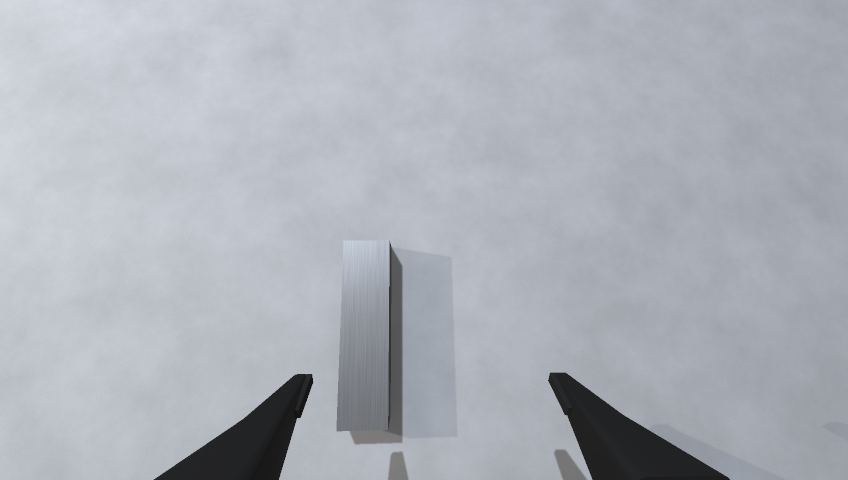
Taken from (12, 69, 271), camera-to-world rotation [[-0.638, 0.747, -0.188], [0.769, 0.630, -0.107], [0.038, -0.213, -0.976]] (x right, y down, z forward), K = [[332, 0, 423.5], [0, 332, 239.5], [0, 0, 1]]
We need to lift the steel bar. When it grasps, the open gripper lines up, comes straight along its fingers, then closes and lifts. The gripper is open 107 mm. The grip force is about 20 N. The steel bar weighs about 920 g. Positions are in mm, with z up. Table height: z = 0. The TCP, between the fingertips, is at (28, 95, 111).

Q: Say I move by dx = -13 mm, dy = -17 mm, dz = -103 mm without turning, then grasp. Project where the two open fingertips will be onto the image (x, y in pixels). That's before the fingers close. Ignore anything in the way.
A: (347, 322) and (486, 322)

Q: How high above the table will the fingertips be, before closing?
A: 8 mm

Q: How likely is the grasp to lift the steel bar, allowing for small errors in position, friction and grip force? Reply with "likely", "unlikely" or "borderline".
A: borderline

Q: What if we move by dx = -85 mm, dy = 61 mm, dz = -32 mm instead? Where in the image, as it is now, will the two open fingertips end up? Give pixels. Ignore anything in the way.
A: (511, 316) and (693, 316)

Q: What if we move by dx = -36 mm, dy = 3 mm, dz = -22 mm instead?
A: (376, 318) and (574, 318)

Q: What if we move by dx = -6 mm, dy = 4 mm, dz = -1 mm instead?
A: (329, 372) and (562, 370)

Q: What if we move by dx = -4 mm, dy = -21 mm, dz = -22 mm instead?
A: (300, 335) and (504, 335)

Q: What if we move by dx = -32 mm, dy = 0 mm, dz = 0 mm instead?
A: (360, 321) and (586, 321)

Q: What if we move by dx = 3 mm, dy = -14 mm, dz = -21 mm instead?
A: (300, 355) and (506, 354)

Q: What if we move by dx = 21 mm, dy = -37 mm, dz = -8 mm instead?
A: (229, 358) and (456, 357)

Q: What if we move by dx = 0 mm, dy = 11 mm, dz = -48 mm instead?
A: (350, 375) and (531, 374)
